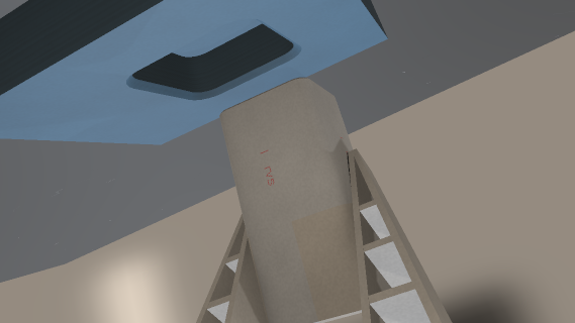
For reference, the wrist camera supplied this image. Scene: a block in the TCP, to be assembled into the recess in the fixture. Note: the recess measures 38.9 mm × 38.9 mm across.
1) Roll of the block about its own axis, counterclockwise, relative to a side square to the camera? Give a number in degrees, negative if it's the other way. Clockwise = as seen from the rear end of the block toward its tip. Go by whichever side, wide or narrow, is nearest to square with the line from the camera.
21
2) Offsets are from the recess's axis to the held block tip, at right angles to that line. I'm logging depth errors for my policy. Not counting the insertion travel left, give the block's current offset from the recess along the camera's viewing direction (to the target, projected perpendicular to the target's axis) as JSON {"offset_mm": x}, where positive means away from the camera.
{"offset_mm": 40.8}
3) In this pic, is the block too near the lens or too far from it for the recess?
Too far
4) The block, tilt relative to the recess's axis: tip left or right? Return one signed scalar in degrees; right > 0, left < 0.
3
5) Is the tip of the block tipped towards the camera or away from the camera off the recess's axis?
Away
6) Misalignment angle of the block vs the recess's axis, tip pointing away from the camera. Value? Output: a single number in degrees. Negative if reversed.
5
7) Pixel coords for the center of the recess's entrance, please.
(221, 66)
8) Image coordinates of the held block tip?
(279, 104)
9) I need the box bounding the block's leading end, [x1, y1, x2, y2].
[216, 74, 335, 128]
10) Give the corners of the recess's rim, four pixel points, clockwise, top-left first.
(123, 82), (244, 17), (301, 52), (204, 99)
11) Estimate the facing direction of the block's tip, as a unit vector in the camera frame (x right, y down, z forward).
[-0.28, -0.89, 0.37]
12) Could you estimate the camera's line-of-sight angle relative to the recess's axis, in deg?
68
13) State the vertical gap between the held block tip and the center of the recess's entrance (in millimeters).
6.5
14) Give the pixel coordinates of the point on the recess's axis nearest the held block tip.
(227, 85)
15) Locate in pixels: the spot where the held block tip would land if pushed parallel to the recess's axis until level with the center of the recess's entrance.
(274, 89)
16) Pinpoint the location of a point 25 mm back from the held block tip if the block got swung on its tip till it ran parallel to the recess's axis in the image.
(301, 166)
